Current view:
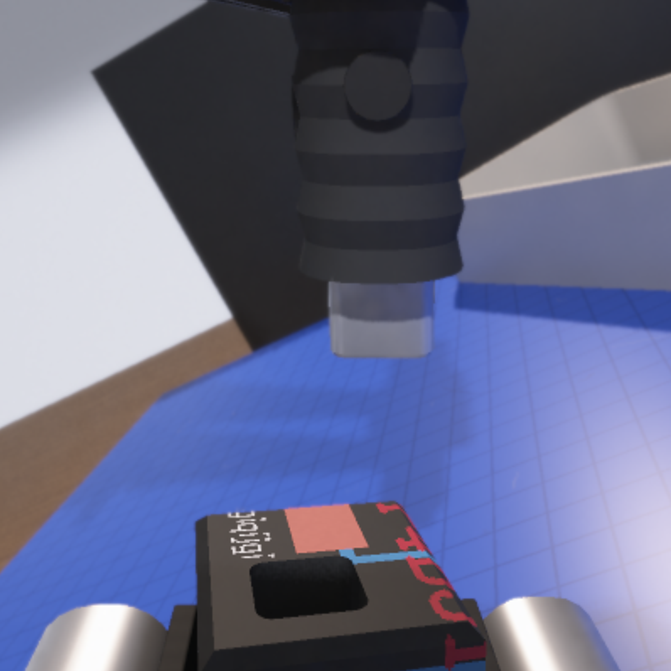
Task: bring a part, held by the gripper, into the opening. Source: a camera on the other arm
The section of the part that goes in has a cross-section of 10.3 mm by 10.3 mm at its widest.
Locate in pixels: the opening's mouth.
(306, 585)
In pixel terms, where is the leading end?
(382, 341)
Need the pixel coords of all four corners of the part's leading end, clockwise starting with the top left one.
(339, 326), (428, 326), (431, 358), (332, 358)
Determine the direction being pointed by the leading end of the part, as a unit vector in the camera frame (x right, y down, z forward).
[0.01, 0.95, 0.31]
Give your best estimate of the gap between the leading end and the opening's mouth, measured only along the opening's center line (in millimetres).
22.2 mm
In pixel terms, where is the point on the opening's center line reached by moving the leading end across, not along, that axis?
(308, 362)
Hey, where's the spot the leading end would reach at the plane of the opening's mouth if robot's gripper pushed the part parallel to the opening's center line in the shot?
(377, 540)
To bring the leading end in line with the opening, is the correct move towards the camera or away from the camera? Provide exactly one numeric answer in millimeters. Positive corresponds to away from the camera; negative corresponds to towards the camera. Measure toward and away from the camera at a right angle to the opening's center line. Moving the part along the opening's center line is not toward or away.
-9.4
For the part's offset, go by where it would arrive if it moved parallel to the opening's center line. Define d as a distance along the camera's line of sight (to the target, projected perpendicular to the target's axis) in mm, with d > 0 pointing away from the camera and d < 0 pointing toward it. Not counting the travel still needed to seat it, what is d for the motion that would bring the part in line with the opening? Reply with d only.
-9.4
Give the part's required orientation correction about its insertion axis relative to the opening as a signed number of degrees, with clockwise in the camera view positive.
-15°
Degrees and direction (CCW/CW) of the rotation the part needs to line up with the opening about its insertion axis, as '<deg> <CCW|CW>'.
15 CCW
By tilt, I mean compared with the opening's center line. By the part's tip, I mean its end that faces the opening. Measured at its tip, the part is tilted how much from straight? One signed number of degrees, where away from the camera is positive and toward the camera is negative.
+7°
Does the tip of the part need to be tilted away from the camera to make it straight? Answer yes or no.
no
